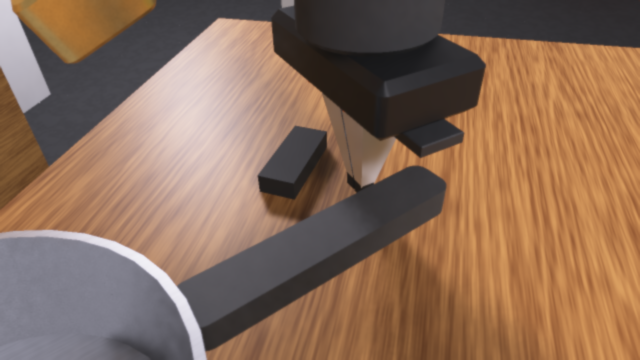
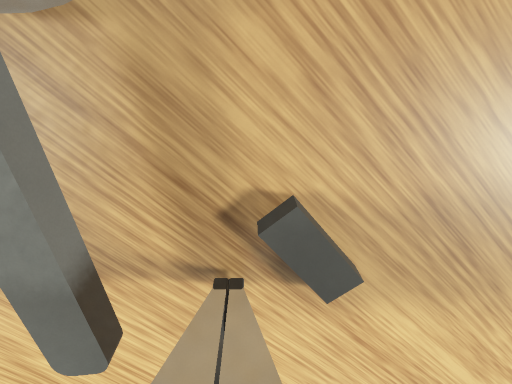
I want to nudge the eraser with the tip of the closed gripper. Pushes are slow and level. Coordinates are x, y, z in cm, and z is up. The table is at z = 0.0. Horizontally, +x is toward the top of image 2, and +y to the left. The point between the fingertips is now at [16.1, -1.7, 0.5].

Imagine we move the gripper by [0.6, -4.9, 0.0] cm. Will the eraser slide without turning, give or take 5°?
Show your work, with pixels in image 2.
The push goes from [229, 284] to [319, 274].
In image 2, it goes mostly right.
The center of mass is at [310, 252].
The push's line passes below the center of mass.
Pushing right, below the center of mass, turns it counterclockwise.
Answer: No.

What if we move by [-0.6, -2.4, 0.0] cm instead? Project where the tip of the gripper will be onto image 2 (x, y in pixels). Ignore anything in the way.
[273, 291]

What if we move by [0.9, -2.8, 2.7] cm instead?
[287, 310]
